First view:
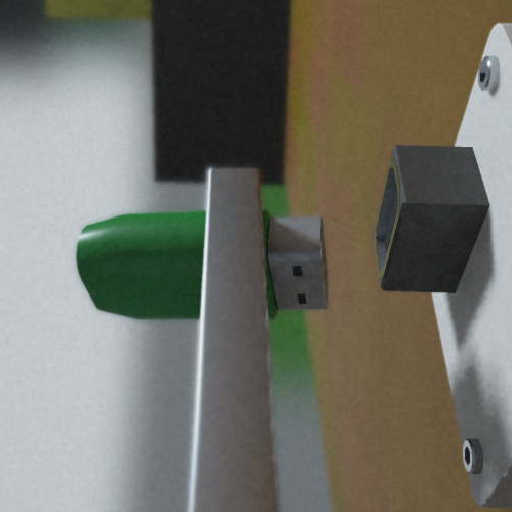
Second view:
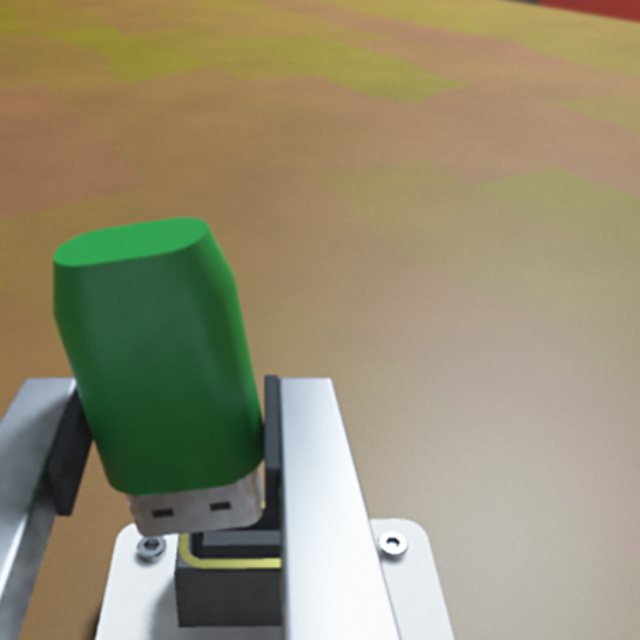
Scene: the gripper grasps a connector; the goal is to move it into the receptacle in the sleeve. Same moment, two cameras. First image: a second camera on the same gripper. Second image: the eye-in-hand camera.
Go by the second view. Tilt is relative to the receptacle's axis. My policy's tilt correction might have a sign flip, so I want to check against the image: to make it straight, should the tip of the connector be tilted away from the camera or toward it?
The tip should be tilted away from the camera.
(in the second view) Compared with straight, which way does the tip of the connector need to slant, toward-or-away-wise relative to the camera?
Away from the camera
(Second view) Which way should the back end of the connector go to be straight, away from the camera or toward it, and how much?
Toward the camera, 4 degrees.
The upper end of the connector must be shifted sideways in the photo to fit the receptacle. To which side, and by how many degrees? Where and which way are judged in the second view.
Right, 9°
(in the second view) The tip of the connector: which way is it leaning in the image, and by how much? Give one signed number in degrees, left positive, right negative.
-9°
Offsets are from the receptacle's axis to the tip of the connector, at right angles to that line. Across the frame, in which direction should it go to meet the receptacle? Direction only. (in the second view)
right
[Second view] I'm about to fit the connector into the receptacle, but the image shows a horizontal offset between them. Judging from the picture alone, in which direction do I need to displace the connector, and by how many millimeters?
Right, 6 mm.
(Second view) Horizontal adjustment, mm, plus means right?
6 mm
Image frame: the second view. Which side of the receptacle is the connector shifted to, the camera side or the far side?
The camera side, 3 mm.
